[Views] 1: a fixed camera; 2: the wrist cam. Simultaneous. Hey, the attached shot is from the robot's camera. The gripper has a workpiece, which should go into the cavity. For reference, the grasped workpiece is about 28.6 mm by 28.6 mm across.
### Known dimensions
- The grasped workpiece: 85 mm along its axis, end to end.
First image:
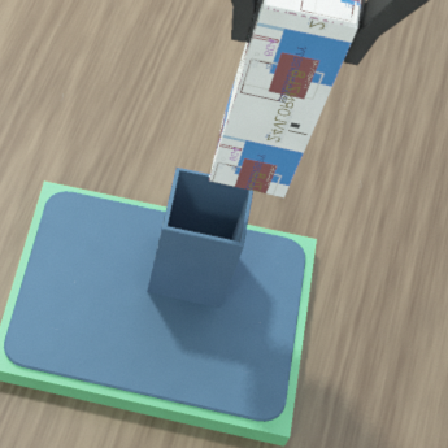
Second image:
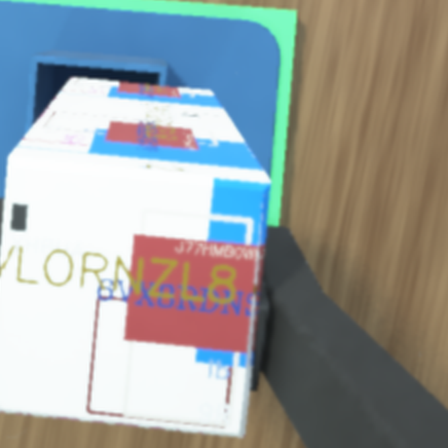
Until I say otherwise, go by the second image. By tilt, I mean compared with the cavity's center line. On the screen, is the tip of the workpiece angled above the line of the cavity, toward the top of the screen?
Yes
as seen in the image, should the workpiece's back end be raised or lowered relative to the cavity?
it should be raised.
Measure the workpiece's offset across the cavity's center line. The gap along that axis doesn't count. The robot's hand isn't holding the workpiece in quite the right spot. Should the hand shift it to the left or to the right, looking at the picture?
It should shift it to the left.
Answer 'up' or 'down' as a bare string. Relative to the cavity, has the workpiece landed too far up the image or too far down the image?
down
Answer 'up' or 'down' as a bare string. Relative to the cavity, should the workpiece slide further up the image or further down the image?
up
